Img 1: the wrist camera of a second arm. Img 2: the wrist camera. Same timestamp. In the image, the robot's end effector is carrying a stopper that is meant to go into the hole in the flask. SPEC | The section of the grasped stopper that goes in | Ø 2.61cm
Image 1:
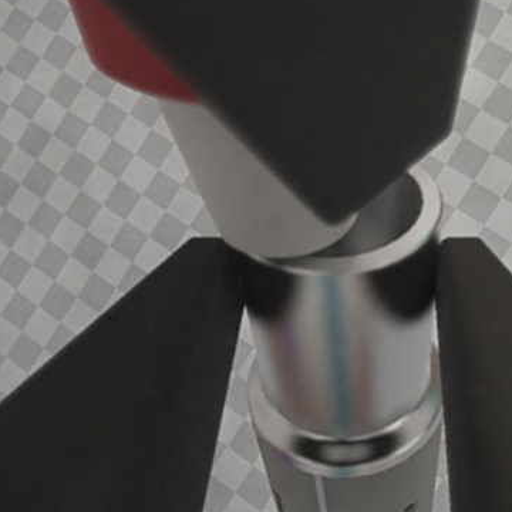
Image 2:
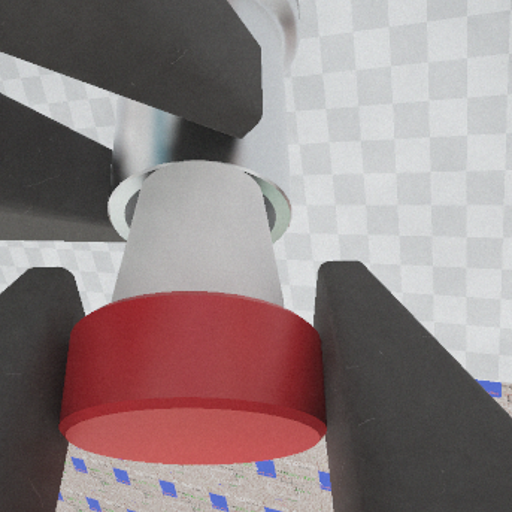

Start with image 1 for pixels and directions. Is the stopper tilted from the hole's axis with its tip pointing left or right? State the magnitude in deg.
0°
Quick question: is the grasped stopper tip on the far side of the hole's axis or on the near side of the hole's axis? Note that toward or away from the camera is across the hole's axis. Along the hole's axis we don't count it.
Near side
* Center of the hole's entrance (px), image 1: [334, 198]
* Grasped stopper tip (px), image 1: [286, 209]
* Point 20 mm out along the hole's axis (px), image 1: [325, 70]
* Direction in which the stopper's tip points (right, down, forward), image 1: [0.00, 0.73, 0.69]
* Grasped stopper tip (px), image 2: [201, 199]
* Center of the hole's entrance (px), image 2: [200, 220]
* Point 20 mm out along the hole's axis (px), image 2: [199, 322]
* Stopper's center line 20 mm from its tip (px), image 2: [198, 308]
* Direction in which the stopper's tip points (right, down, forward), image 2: [-0.01, -0.90, 0.43]
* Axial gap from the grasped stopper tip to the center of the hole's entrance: 1 mm
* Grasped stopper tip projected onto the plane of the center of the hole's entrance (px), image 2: [201, 195]
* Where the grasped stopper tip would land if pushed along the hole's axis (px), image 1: [287, 214]
